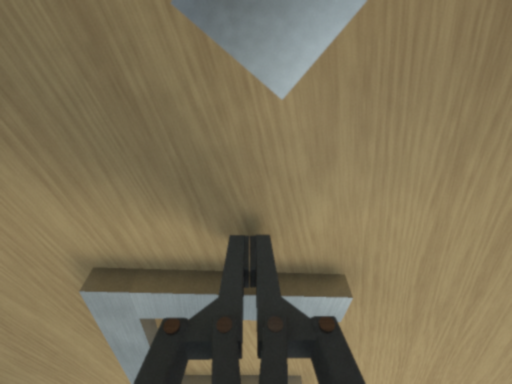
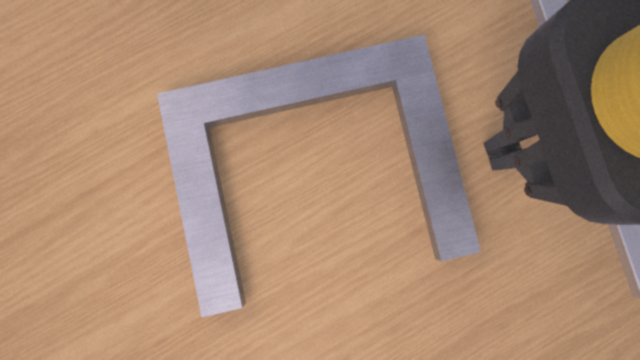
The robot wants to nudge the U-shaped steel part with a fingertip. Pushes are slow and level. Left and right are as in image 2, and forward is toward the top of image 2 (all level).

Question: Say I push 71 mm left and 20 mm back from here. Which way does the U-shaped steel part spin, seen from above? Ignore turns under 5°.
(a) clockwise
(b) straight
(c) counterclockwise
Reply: a

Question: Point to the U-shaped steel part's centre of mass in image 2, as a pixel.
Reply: [310, 146]
